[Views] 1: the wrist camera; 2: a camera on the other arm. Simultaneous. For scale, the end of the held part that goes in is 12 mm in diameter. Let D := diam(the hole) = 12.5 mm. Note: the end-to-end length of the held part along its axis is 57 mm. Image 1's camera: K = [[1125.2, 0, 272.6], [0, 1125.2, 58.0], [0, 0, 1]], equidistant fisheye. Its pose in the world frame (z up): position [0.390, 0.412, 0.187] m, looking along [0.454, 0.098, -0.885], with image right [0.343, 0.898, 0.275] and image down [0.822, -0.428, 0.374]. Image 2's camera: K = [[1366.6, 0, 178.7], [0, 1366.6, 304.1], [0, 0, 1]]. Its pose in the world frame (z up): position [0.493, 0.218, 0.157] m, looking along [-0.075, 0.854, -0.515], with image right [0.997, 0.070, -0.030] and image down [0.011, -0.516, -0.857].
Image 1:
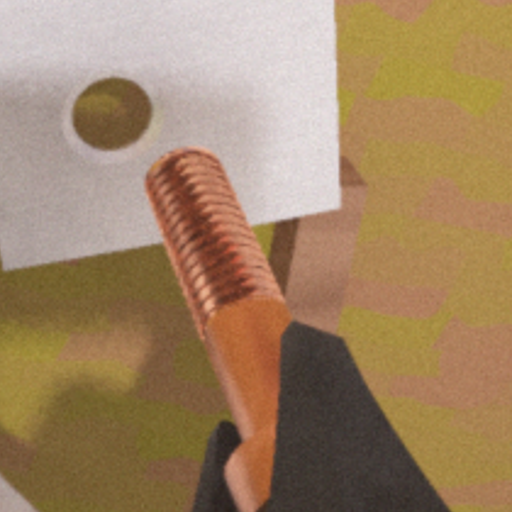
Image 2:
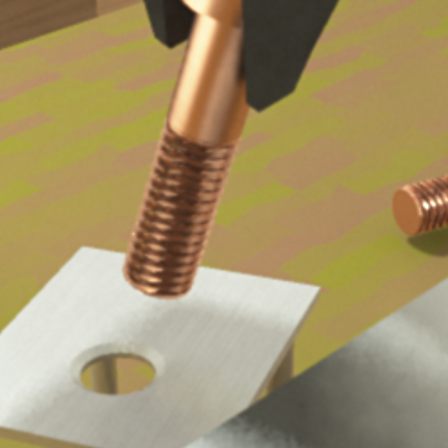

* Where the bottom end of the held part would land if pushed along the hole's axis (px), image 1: (164, 135)
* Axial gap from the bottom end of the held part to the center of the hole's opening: 13.2 mm
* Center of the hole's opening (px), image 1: (113, 117)
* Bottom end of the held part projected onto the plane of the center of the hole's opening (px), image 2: (159, 348)
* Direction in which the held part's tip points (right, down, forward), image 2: [-0.26, 0.80, 0.54]
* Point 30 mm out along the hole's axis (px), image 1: (148, 216)
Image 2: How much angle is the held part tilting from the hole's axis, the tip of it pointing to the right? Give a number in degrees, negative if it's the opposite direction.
-16
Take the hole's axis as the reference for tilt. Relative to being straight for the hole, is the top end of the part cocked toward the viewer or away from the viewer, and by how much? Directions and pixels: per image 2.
Toward the viewer, 4°
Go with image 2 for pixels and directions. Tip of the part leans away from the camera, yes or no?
Yes
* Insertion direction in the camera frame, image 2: [0.03, 0.86, 0.51]
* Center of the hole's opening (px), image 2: (117, 367)
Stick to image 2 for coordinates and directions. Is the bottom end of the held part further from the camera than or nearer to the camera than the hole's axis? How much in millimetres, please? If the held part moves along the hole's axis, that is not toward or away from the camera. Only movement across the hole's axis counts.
Further, 5.0 mm
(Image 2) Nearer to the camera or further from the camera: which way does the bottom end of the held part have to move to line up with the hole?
Nearer
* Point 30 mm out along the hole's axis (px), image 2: (106, 203)
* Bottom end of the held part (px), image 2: (156, 279)
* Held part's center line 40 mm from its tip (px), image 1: (276, 397)
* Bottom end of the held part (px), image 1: (182, 174)
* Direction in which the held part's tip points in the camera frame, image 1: [-0.34, -0.61, 0.72]
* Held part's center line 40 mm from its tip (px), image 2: (224, 56)
